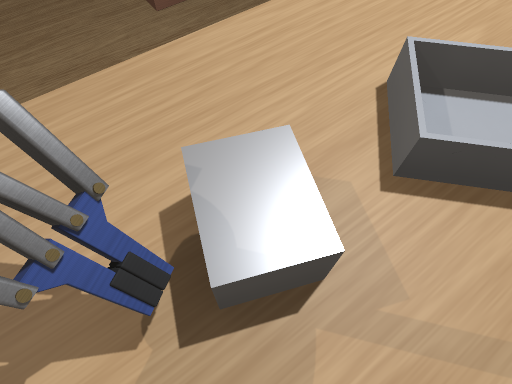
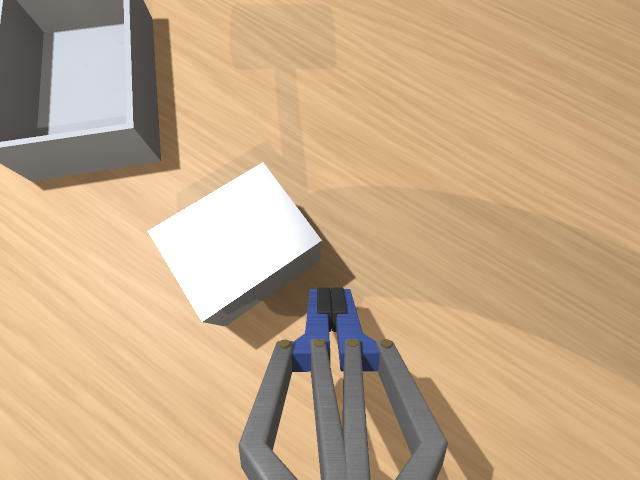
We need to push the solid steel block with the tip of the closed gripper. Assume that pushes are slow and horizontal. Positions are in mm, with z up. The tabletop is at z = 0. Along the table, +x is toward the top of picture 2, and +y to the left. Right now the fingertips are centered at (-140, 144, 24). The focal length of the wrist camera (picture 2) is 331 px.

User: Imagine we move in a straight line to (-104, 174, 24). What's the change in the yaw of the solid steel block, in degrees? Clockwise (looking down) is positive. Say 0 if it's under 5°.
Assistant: -23

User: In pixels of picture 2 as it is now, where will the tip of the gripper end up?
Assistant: (280, 237)

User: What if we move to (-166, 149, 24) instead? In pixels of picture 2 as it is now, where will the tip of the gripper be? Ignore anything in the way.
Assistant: (321, 342)

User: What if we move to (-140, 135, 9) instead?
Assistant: (343, 300)
